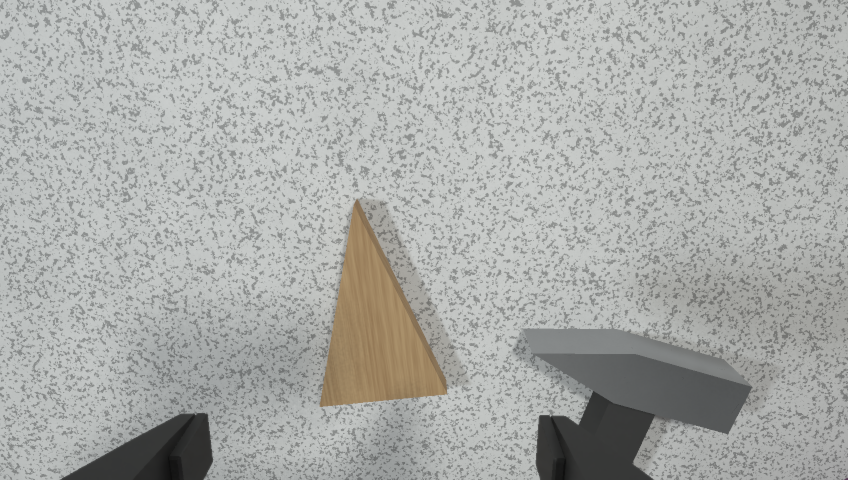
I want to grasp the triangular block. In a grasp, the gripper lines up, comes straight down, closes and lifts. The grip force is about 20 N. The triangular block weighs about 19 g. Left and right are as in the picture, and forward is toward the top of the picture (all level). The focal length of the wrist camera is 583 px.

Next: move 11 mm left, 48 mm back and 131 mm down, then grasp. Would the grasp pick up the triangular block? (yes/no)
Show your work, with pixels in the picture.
Open fingertips: (299, 352) and (451, 353)
Their height above the table: 3 mm
Way in: clear.
The fingers overlap it by 10 mm from their tips.
Width at the pads: 48 mm
Once gripped, the pads press on it about 20° from head-on.
Weight: about 19 g
Center of mass: (375, 333), 12 mm horizontally from the middle of where it's gripped
The pads can hold that.
Answer: yes
